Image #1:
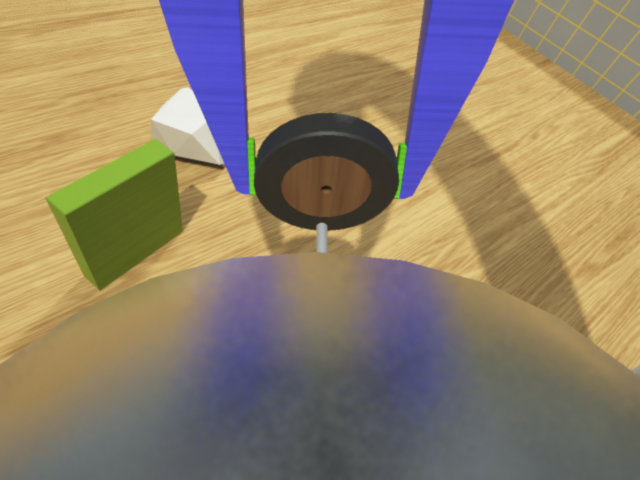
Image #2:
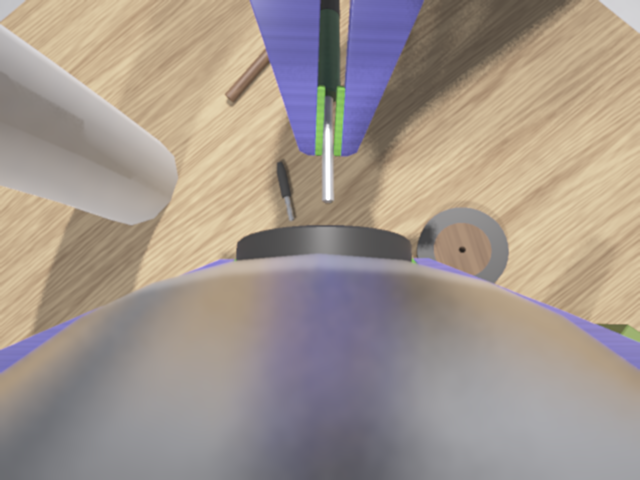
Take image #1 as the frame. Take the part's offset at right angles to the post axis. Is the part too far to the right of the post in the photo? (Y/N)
Y
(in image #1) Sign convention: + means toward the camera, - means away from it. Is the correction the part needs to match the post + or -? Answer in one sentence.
The correction is -.
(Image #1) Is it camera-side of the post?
Yes.
